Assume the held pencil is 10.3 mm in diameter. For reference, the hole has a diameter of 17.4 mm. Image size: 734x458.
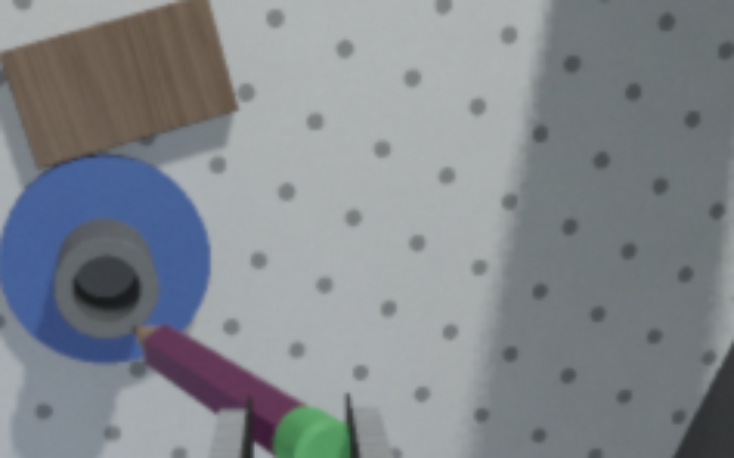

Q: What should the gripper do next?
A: Swing the held pencil's rear end 16.8 deg left, pivoting on its leading end. Move the held pencil 5.1 mm left. Then push it straight in.
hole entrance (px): (106, 289)
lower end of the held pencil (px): (133, 328)
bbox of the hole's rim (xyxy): [72, 255, 140, 322]
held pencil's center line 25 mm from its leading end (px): (175, 355)
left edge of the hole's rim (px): (72, 290)
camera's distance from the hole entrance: 26.9 cm
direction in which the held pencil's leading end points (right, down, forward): [-0.43, -0.22, 0.88]
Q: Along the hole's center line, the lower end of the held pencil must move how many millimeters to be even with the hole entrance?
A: Can't tell exactly from nearly end-on: roughly 29 to 57 mm. A side view would settle it.
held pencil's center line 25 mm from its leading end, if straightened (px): (139, 362)
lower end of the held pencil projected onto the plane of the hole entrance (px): (126, 284)
